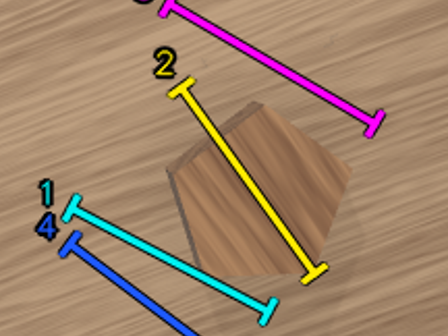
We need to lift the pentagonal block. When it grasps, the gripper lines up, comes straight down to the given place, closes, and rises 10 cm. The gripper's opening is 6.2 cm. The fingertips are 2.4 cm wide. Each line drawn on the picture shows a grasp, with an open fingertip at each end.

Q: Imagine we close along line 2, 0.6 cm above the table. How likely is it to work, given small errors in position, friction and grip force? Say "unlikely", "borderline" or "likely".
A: likely
